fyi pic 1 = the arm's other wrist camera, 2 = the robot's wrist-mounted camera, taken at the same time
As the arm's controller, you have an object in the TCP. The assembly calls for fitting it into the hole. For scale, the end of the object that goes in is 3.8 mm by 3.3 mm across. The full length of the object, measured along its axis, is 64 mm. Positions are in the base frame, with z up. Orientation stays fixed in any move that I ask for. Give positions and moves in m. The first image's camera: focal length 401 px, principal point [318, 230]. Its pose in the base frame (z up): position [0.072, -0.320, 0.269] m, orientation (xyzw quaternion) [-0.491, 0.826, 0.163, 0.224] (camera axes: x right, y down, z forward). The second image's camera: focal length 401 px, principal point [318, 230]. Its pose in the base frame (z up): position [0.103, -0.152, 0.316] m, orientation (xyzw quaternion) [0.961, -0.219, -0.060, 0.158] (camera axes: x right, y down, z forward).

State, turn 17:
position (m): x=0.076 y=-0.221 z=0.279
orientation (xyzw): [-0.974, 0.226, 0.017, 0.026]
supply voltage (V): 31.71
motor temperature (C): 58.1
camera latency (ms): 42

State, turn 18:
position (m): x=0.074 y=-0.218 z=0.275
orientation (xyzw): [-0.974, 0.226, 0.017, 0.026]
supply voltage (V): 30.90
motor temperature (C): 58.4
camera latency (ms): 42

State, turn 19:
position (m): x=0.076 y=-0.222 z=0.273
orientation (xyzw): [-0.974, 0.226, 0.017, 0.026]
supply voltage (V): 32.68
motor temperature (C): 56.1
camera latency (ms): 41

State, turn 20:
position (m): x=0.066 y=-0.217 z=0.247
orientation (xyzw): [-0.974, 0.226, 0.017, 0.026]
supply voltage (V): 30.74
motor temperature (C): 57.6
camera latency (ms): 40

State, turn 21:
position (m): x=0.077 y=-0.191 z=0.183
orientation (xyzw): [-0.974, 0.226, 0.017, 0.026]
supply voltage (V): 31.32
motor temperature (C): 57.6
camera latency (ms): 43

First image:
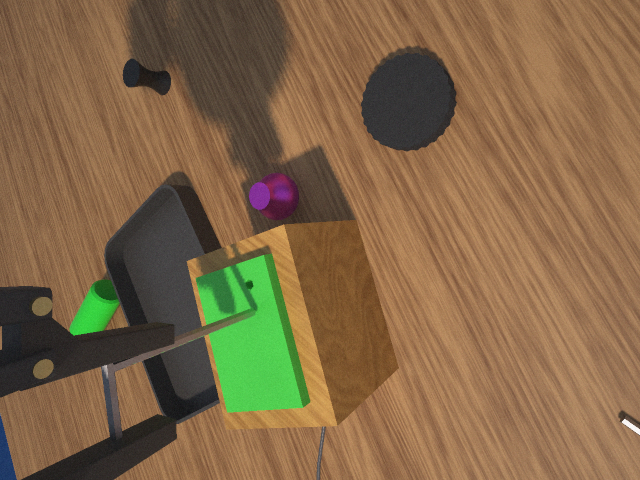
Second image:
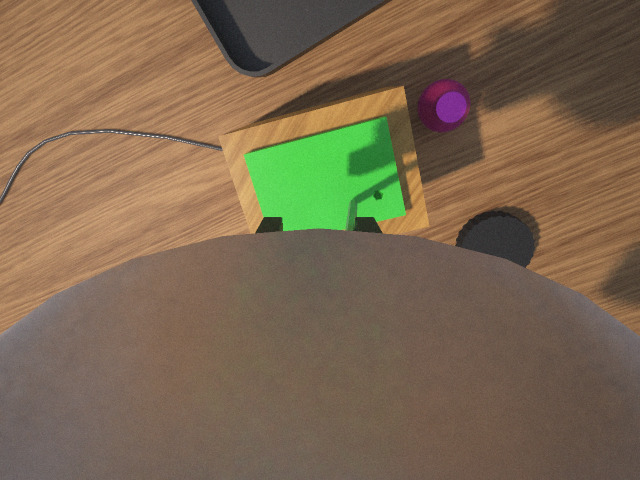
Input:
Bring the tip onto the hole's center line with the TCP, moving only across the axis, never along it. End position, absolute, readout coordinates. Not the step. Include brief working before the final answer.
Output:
Now at x=0.077 y=-0.191 z=0.183
Move by x=0.012 y=-0.002 z=0.000
x: 0.077 + 0.012 = 0.089
y: -0.191 - 0.002 = -0.193
z: 0.183 + 0.000 = 0.183
So: x=0.089 y=-0.193 z=0.183
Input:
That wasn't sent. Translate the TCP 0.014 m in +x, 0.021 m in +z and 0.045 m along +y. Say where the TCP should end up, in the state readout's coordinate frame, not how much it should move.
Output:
x=0.091 y=-0.146 z=0.204
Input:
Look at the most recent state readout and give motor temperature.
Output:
57.6 C
